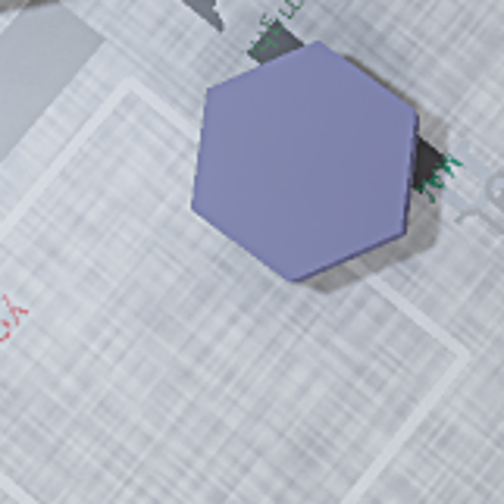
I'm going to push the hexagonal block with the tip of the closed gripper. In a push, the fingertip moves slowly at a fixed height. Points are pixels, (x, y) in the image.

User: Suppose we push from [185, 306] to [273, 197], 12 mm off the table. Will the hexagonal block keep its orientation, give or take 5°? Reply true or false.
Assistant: true
